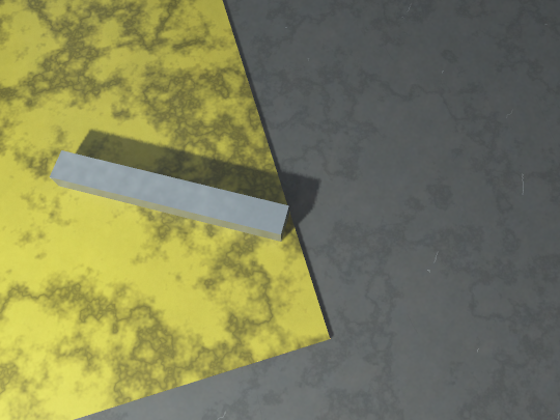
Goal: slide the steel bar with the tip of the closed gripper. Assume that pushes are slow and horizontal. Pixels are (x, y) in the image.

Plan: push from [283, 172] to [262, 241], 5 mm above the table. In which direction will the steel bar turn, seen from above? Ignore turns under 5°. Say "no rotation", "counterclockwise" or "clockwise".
clockwise
